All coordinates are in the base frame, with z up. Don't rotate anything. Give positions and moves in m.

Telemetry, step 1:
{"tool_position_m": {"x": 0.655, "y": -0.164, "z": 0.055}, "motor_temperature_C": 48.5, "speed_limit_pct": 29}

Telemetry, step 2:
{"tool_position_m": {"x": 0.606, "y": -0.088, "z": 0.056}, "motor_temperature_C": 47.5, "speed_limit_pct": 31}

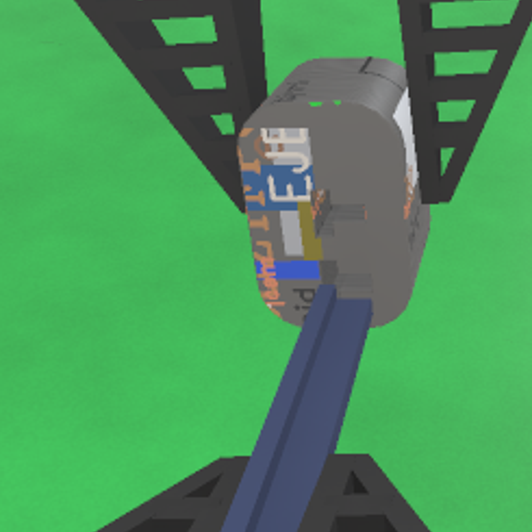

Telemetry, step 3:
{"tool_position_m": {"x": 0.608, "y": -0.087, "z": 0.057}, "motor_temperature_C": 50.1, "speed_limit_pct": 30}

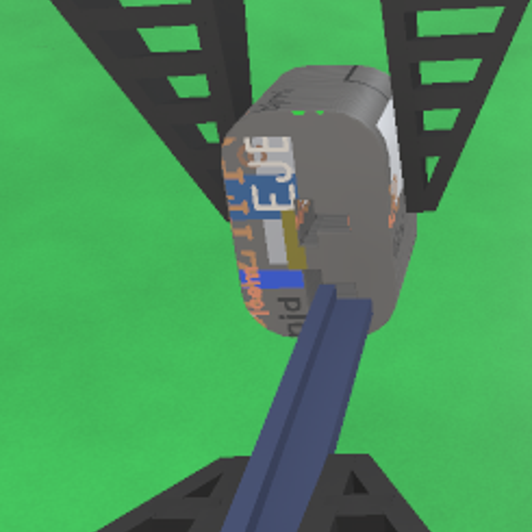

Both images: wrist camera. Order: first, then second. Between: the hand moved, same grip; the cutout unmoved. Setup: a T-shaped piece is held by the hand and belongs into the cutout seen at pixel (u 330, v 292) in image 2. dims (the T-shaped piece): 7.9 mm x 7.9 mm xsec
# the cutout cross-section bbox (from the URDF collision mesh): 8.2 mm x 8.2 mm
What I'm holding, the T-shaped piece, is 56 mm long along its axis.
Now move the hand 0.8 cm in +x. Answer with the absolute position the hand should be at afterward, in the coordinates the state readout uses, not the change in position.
{"x": 0.616, "y": -0.087, "z": 0.057}
